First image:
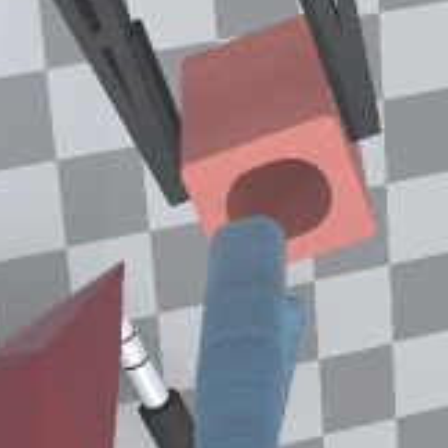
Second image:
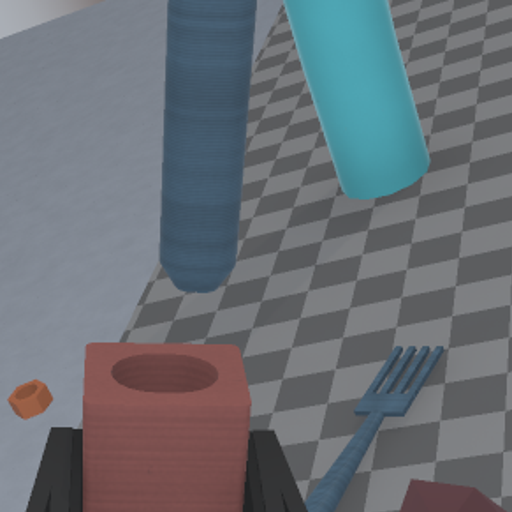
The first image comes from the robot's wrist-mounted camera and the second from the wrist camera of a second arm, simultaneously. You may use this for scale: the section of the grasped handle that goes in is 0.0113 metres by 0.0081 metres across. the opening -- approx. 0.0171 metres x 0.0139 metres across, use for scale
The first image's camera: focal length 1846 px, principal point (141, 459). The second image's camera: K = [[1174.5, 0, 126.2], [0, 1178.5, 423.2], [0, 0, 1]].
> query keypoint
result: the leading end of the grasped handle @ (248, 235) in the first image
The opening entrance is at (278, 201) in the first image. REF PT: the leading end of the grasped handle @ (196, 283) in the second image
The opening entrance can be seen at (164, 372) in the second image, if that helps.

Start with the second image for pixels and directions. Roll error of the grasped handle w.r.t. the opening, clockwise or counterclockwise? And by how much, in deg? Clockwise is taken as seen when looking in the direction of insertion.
clockwise, 6°
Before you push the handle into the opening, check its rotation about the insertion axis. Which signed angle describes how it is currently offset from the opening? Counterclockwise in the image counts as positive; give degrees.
-6°
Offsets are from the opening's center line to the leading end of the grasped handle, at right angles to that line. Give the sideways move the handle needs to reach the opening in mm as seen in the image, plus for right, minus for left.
-4.2 mm
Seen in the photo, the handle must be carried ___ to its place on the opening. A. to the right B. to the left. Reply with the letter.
B
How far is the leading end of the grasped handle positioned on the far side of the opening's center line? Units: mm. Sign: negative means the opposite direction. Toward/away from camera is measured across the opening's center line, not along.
-4.8
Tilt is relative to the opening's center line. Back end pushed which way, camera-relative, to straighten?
Away from the camera.
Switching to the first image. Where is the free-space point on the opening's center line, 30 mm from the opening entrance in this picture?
(287, 298)
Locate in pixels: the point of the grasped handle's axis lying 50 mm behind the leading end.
(241, 366)
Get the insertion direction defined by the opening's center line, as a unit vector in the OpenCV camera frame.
[0.02, -0.58, 0.82]
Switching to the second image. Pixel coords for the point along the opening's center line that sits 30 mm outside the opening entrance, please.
(172, 187)
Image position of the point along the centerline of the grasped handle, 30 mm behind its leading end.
(207, 88)
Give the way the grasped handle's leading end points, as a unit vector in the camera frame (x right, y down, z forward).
[-0.01, 0.79, 0.62]
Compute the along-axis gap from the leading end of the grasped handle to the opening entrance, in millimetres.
17.1 mm
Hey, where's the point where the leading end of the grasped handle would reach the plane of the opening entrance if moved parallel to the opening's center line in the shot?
(190, 387)
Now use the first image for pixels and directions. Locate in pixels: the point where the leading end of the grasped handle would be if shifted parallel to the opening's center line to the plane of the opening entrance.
(244, 182)
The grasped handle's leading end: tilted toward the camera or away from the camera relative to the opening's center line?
away
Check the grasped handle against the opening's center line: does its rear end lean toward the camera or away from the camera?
toward
